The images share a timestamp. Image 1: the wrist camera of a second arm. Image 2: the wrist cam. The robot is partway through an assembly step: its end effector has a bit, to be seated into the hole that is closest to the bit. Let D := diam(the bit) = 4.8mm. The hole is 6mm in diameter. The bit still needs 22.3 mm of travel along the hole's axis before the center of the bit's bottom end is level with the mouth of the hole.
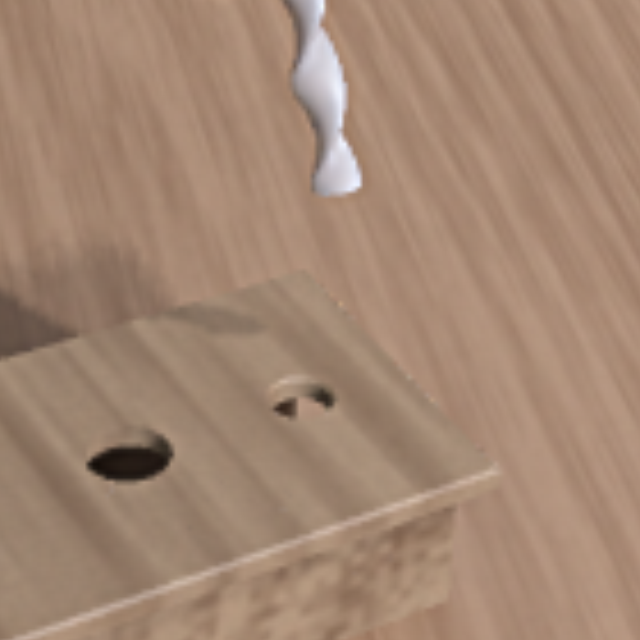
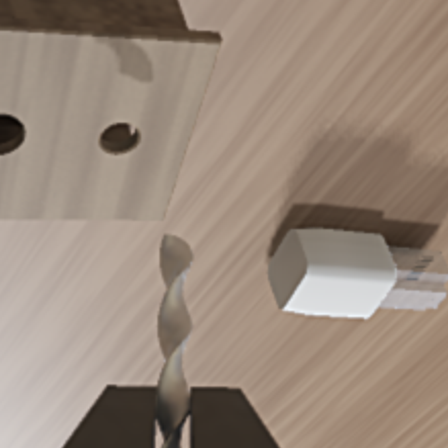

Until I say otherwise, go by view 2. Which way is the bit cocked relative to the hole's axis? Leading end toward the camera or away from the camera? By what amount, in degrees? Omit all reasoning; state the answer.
away, 3°
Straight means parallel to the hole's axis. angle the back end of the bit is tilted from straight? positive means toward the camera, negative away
+3°
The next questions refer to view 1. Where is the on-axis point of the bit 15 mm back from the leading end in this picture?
[311, 58]
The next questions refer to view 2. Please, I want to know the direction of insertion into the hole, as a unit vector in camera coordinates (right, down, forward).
[-0.23, -0.78, 0.59]
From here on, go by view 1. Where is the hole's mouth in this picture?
[300, 397]
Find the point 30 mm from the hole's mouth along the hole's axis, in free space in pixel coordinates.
[309, 130]
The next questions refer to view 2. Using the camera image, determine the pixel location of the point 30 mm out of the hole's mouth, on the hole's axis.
[161, 289]
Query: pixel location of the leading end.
[176, 242]
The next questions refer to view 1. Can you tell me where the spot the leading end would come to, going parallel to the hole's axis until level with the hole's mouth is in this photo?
[328, 380]
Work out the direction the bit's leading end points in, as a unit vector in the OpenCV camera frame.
[0.10, 0.64, 0.76]
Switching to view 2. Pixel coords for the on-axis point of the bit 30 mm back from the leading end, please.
[173, 422]
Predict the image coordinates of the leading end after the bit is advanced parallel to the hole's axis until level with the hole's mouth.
[144, 134]
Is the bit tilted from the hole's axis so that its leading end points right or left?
right
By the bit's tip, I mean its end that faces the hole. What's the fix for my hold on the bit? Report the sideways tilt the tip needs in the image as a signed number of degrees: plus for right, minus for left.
-13°
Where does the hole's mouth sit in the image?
[119, 138]
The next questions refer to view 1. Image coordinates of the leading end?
[336, 186]
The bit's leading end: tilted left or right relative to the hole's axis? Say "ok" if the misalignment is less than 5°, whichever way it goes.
right
